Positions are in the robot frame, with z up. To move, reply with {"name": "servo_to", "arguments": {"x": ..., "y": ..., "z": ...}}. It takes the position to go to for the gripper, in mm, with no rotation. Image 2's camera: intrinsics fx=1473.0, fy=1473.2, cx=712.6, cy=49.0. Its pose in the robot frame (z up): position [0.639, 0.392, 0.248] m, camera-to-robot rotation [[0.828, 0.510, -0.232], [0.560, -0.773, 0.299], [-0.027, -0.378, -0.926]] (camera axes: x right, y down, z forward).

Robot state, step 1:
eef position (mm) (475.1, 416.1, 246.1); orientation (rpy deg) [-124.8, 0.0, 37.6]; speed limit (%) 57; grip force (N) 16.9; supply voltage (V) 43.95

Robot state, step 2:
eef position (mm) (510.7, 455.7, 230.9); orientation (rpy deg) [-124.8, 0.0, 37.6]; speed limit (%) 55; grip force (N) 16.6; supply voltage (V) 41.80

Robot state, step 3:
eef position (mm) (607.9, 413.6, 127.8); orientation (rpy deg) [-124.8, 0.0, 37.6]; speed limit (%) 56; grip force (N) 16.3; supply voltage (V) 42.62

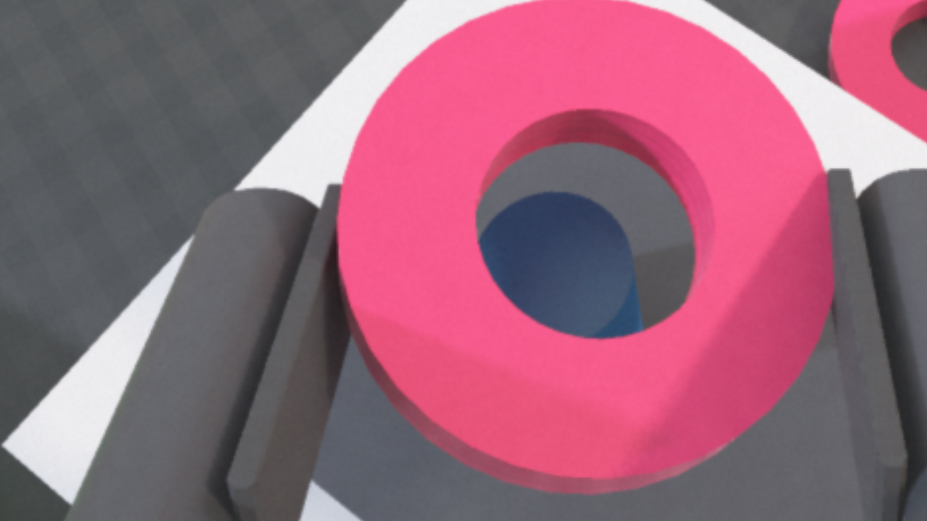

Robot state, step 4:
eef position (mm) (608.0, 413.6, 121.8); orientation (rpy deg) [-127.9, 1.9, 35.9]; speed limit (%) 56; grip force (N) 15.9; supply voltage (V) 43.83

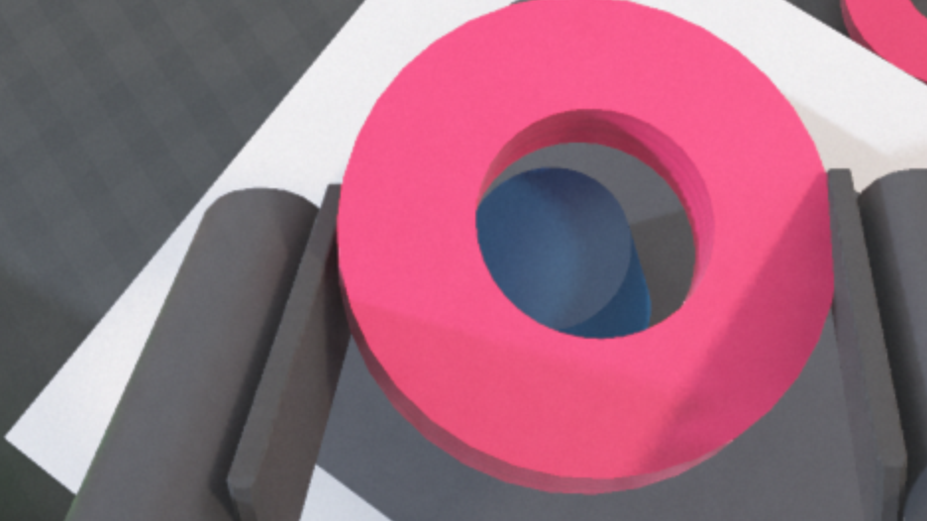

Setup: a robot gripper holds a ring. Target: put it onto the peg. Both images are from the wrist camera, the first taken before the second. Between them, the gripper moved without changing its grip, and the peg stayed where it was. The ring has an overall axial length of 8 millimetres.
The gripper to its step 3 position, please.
{"name": "servo_to", "arguments": {"x": 607.9, "y": 413.6, "z": 127.8}}
